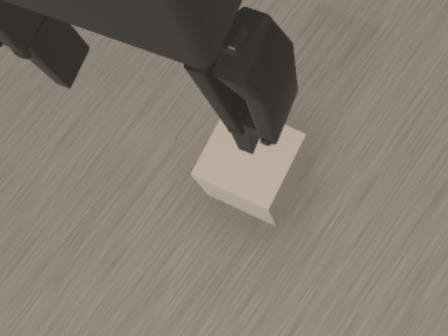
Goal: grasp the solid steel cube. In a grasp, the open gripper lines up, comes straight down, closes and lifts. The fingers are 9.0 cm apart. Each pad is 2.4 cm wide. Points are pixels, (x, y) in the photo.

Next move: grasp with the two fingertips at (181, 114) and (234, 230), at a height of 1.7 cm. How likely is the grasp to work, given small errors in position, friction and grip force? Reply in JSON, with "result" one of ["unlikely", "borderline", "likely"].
{"result": "unlikely"}
